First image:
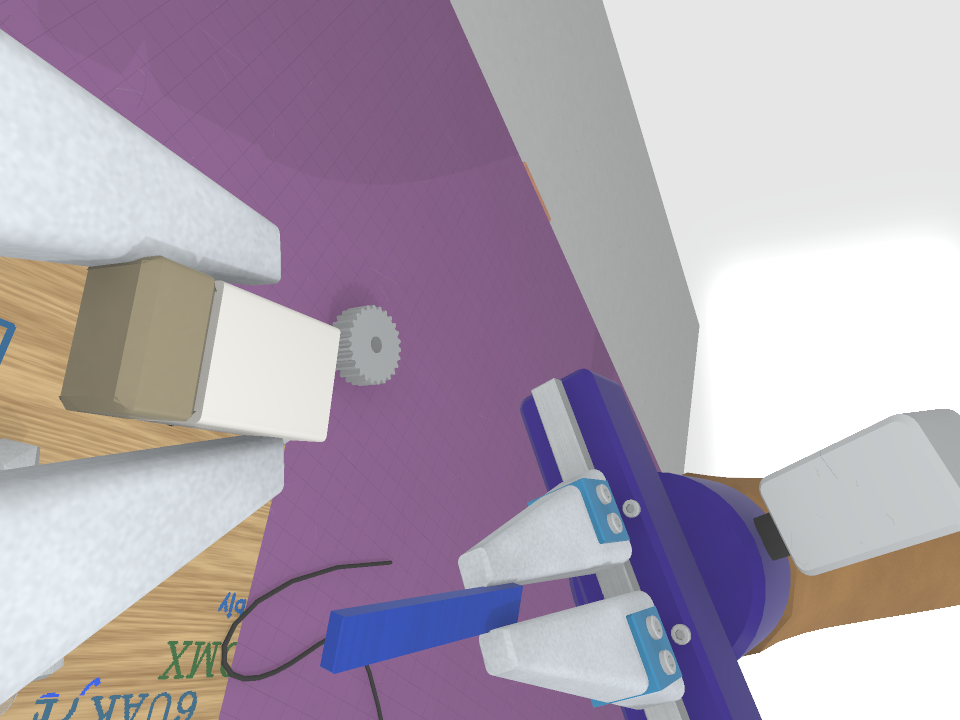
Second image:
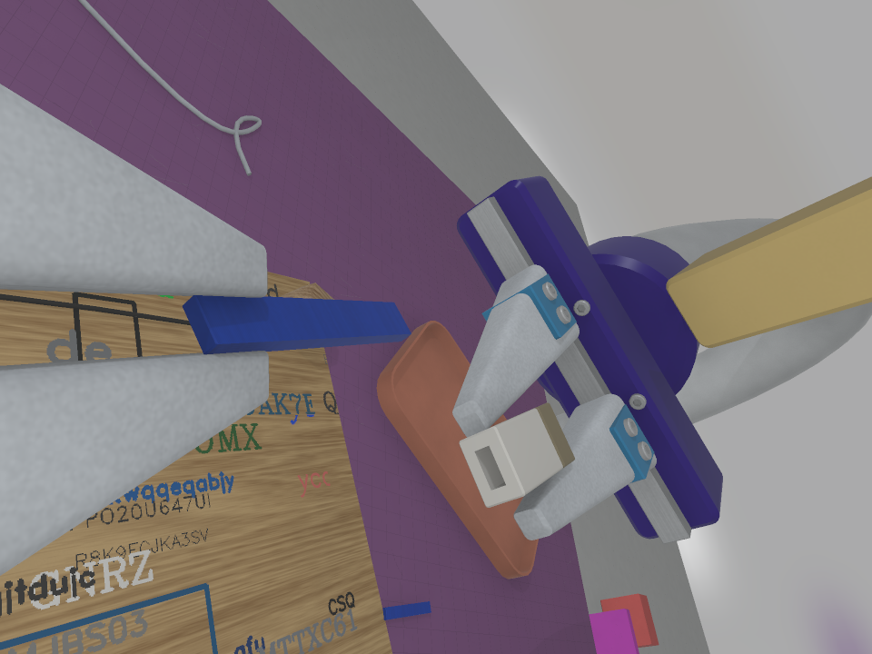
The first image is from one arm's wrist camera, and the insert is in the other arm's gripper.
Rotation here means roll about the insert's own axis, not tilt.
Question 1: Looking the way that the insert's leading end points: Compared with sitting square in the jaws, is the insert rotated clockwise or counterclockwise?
Counterclockwise
